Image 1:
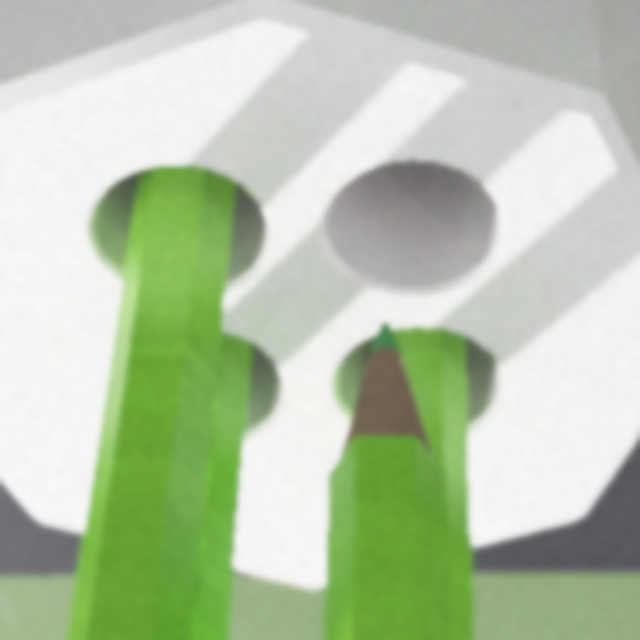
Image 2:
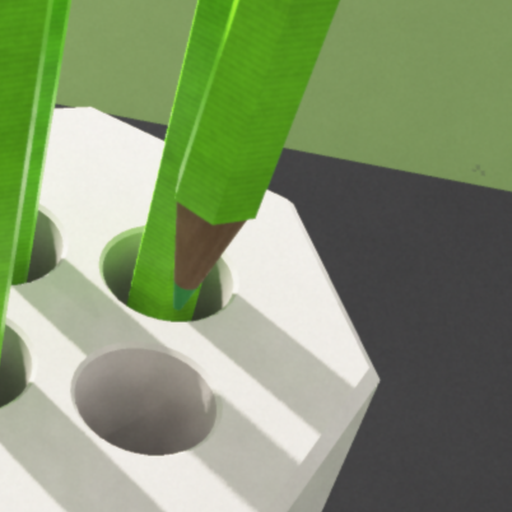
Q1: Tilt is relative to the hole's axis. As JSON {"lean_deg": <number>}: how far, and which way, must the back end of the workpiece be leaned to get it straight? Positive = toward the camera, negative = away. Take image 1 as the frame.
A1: {"lean_deg": -3}

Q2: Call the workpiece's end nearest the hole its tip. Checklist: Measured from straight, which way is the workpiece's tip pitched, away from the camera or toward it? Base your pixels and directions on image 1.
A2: The tip is pitched 3° away from the camera.

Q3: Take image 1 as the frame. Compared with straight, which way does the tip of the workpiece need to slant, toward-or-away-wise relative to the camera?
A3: Toward the camera

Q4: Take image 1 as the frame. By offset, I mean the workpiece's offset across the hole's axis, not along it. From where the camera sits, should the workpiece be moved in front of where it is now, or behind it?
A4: behind

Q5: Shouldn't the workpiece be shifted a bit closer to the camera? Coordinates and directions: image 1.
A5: No

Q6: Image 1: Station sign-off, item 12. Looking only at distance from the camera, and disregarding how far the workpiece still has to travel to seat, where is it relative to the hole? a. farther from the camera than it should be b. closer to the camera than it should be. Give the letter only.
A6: b

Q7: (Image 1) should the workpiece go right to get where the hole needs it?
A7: yes
